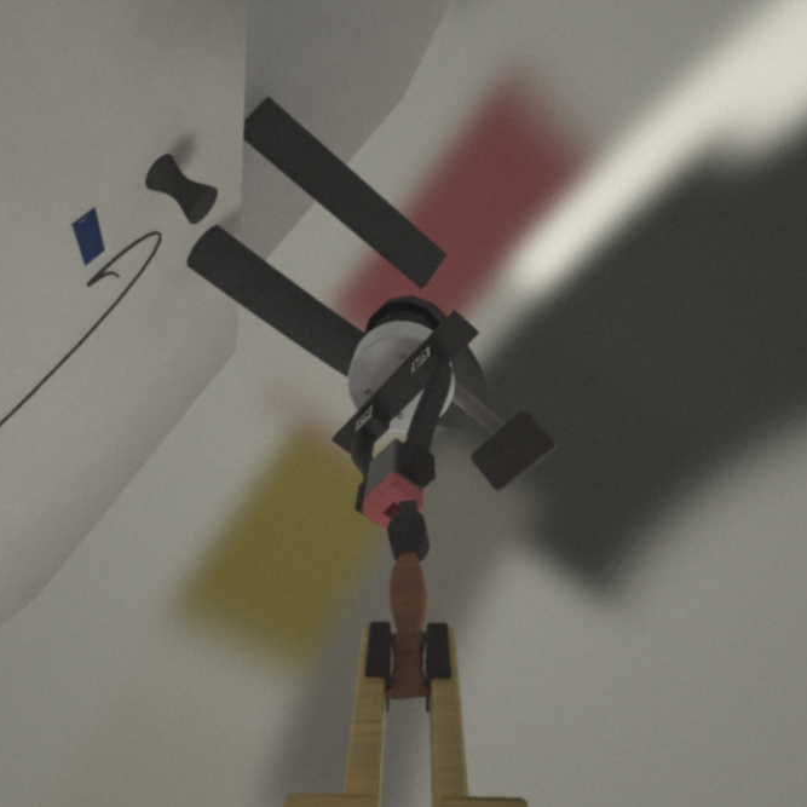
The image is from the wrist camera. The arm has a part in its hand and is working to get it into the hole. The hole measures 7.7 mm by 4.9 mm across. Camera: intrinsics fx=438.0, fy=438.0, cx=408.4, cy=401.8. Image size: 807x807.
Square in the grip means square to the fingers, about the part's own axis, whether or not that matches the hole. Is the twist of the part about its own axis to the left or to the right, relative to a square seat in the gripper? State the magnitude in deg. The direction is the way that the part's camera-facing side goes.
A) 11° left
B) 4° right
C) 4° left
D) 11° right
A

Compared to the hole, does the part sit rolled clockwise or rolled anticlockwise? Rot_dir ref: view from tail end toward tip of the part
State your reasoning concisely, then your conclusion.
Across its tip, its midline runs from (400, 505) to (416, 503)
Matched to the hole, that would run from (403, 508) to (414, 499)
So it's rolled about 38° clockwise
Answer: clockwise

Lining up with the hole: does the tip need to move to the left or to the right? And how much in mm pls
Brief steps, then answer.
Tip at (408, 504), hole at (392, 510)
Gap along the axis ≈ 6.2 mm
Pushed straight in, it lands at (408, 494)
Its miss has a component of 15.7 px to the right
Scale that way ≈ 2.42 px/mm
Offset = 15.7 / 2.42 = 6.5 mm
Answer: 6.5 mm left

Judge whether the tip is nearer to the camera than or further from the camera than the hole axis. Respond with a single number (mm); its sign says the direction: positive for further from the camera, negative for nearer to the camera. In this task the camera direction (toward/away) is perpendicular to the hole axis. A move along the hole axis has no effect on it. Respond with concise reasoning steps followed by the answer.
Tip at (408, 504), hole at (392, 510)
Gap along the axis ≈ 6.2 mm
Pushed straight in, it lands at (408, 494)
Its miss has a component of 17.1 px nearer to the camera
Scale that way ≈ 1.89 px/mm
Offset = 17.1 / 1.89 = 9.0 mm
Answer: -9.0

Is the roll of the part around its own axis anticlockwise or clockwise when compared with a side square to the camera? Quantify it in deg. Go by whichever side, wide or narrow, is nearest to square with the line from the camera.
10° anticlockwise

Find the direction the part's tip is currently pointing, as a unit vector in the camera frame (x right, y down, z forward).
[0.00, -0.45, 0.89]

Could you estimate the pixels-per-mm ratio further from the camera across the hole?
1.8

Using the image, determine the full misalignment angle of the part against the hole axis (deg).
1
